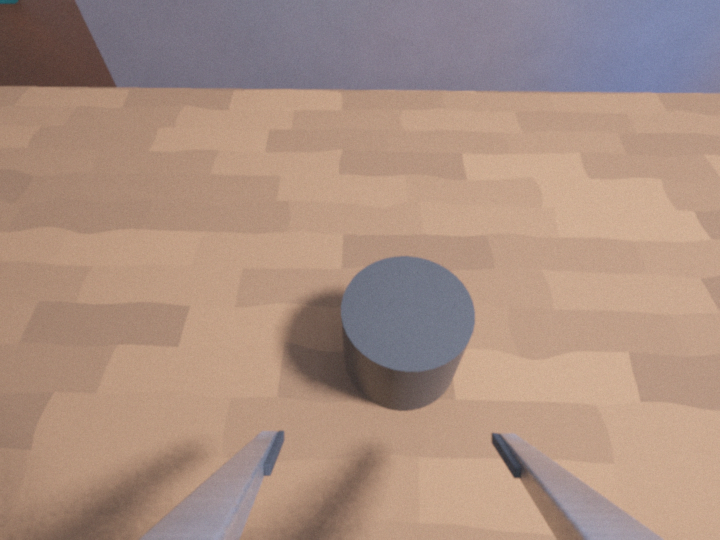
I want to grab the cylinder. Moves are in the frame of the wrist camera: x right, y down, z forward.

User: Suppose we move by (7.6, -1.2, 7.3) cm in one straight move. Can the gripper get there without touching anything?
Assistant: No

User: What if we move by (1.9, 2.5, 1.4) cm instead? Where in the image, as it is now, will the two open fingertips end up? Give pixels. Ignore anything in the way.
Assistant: (334, 480) and (525, 482)

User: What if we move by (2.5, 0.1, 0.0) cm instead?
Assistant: (348, 437) and (555, 439)

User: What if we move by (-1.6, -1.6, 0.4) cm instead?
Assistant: (246, 389) and (447, 391)

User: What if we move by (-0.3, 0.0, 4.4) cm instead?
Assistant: (293, 401) and (457, 402)

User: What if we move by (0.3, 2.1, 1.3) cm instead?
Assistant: (297, 472) and (489, 475)

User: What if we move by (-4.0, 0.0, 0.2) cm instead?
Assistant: (185, 433) and (388, 435)

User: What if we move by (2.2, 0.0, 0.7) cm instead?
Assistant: (341, 428) and (539, 430)
